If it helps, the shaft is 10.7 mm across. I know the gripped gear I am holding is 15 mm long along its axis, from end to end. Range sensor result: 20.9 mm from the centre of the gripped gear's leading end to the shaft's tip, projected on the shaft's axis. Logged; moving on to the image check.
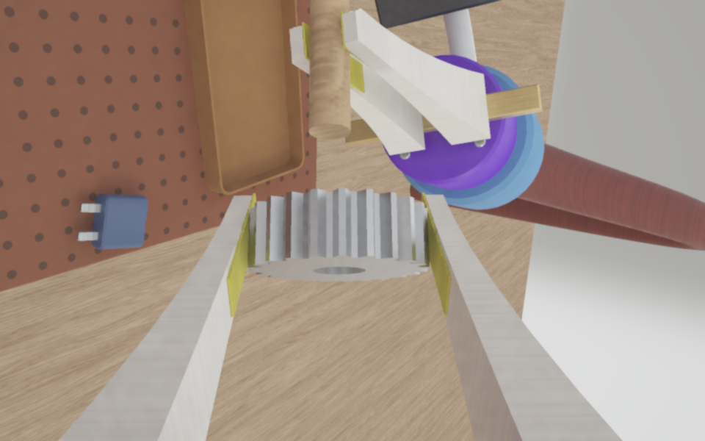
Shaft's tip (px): (329, 131)
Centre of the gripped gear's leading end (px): (338, 213)
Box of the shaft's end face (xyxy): [309, 123, 350, 139]
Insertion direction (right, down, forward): [-0.01, -0.97, 0.23]
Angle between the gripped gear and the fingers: 49°
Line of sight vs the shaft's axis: 68°
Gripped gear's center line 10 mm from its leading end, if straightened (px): (339, 252)
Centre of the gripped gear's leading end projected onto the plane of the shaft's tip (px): (338, 135)
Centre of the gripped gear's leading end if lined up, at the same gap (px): (330, 210)
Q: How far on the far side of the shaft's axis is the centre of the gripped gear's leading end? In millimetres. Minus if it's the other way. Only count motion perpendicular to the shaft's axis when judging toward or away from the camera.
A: 2.3
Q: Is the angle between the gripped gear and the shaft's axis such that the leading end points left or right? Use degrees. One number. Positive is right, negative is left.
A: 0
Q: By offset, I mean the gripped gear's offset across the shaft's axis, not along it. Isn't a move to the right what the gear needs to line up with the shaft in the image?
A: No
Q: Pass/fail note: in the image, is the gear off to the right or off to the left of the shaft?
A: Off to the right
